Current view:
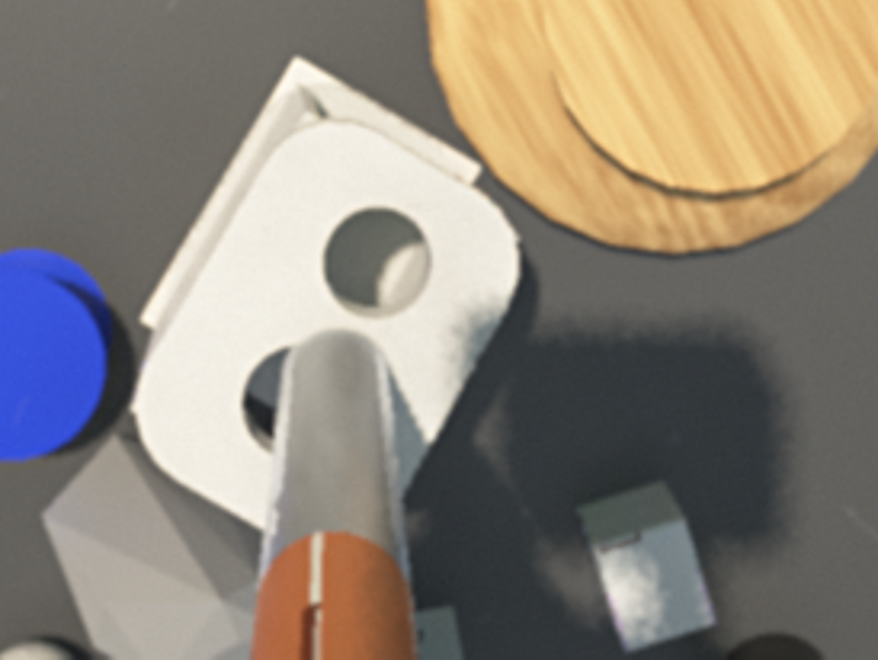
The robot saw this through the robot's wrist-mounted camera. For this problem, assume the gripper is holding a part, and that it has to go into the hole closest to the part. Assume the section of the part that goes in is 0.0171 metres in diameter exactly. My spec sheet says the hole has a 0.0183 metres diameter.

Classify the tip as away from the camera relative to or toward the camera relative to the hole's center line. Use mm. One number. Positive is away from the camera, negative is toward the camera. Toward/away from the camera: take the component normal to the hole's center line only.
-3.3
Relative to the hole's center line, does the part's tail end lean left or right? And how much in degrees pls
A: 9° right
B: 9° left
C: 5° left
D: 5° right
C
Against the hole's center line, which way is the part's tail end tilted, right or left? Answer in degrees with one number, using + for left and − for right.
+5
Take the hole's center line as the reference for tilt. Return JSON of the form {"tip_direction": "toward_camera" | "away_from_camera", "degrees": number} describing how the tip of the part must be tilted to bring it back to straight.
{"tip_direction": "away_from_camera", "degrees": 3}
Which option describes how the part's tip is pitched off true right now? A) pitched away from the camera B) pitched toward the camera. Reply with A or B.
B
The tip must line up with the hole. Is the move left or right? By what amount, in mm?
Left, 6.5 mm
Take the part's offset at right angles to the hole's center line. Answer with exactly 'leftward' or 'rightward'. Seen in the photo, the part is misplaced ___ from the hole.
rightward
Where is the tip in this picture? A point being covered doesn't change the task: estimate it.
(334, 377)
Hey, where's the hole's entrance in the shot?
(297, 402)
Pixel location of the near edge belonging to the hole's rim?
(290, 345)
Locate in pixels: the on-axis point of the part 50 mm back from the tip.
(334, 575)
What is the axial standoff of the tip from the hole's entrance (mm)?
0.9 mm
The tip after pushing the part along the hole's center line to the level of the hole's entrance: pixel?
(334, 375)
